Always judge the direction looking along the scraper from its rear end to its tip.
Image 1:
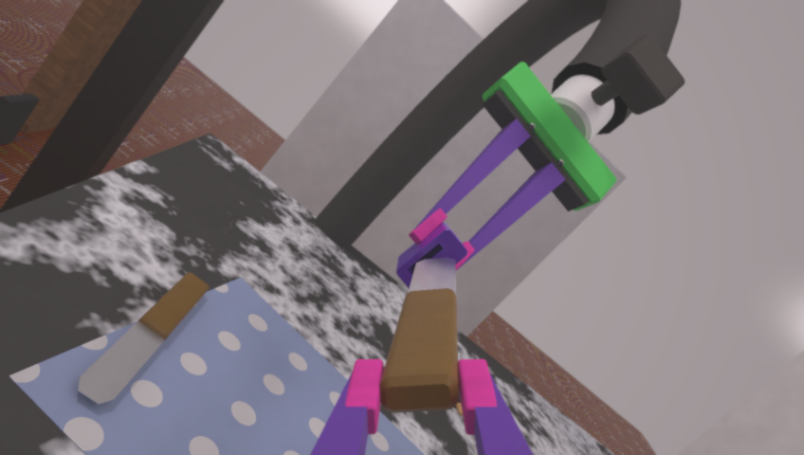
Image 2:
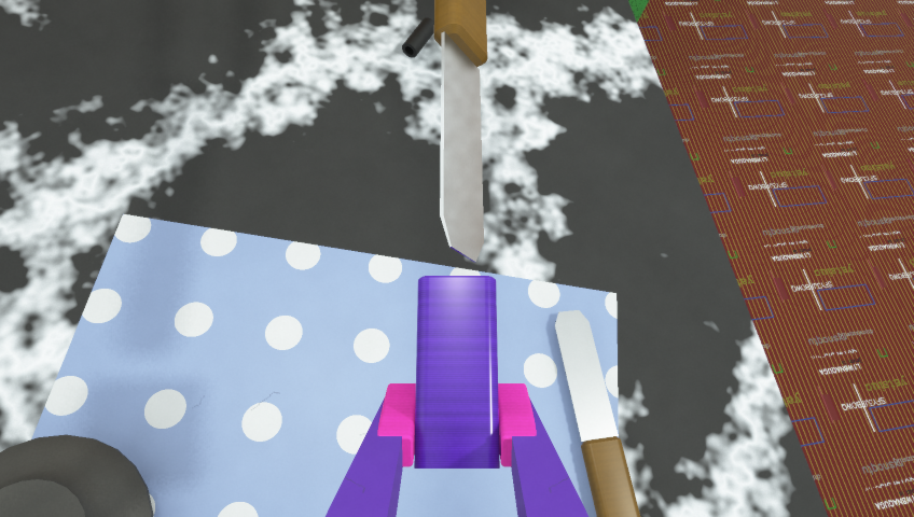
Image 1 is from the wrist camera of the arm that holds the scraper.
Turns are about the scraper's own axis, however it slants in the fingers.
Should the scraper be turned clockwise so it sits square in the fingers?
yes

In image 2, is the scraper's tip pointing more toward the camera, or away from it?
toward
